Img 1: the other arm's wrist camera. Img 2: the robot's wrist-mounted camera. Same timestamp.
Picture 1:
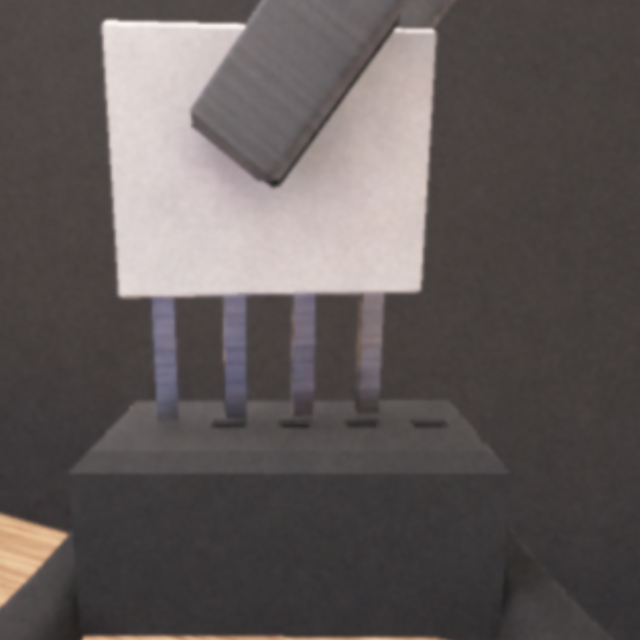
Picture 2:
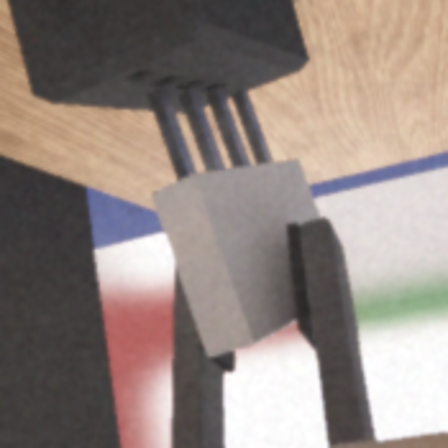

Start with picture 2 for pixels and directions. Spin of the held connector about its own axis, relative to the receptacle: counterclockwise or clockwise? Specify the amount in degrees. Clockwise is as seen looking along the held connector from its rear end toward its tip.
Counterclockwise, 9°
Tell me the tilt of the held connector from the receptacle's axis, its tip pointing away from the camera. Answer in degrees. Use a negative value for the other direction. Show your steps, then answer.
If it were straight, the held connector would be seen about 78° from end-on
It's seen about 75° from end-on
Its rear end leans 78 - 75 = 3° toward the camera, so its tip points away from the camera
So: 3
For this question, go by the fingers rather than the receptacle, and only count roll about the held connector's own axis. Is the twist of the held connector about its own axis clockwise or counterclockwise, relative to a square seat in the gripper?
Counterclockwise
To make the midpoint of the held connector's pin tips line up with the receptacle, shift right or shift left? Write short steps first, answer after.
Tip at [201, 92], receptacle at [179, 82]
Gap along the axis ≈ 1.2 mm
Pushed straight in, it lands at [199, 86]
Its miss has a component of 18.8 px right
Scale that way ≈ 5.95 px/mm
Offset = 18.8 / 5.95 = 3.2 mm
So: Left
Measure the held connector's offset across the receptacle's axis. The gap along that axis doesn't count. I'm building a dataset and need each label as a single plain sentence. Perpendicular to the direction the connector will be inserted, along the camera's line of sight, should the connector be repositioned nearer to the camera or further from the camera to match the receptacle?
It should be repositioned nearer to the camera.
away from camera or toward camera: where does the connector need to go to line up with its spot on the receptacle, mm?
toward camera, 6.5 mm
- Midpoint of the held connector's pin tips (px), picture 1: [268, 414]
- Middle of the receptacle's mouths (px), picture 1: [329, 423]
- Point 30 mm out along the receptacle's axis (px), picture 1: [330, 162]
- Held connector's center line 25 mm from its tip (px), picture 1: [268, 198]
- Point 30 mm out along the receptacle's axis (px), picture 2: [228, 259]
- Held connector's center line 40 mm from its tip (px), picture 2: [281, 312]
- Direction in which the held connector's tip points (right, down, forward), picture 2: [-0.33, -0.94, 0.10]
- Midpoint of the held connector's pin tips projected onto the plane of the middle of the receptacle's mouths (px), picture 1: [269, 423]
